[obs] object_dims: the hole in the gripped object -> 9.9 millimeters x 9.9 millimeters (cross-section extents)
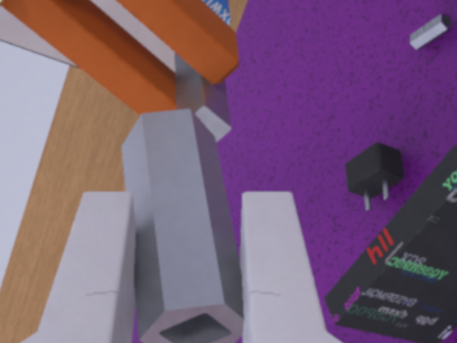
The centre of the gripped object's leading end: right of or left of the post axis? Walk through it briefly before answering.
Leading end at (168,140), post at (204,129)
Gap along the axis ≈ 14.6 mm
Pushed straight on, it lands at (167,102)
Its miss has a component of 35.2 px left
Scale that way ≈ 4.32 px/mm
Offset = 35.2 / 4.32 = 8.1 mm
So: Left
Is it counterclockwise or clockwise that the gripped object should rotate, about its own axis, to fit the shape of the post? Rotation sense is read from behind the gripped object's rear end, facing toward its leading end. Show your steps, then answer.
Across its leading end, its midline runs from (135,158) to (202,121)
Matched to the post, that would run from (141,163) to (196,116)
So it's rolled about 14° clockwise
So: Counterclockwise
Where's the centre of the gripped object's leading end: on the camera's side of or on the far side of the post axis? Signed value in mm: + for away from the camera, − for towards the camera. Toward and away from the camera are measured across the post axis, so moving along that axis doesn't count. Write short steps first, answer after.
Leading end at (168,140), post at (204,129)
Gap along the axis ≈ 14.6 mm
Pushed straight on, it lands at (167,102)
Its miss has a component of 28.9 px towards the camera
Scale that way ≈ 3.65 px/mm
Offset = 28.9 / 3.65 = 7.9 mm
So: -7.9
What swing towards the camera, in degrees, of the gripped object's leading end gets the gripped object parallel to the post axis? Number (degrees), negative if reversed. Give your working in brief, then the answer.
Leading end at (168,140)
30 mm back along its center line: (184,253)
If it were straight, that would be at (170,237)
The difference has a component of 18.2 px away from the camera
At about 3.83 px/mm, that's 18.2 / 3.83 = 4.8 mm
Its rear end leans asin(4.8 / 30) = 9° that way, so its leading end points towards the camera
So: -9
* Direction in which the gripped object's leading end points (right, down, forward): [-0.14, -0.81, 0.57]
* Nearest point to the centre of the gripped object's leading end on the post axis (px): (207,168)
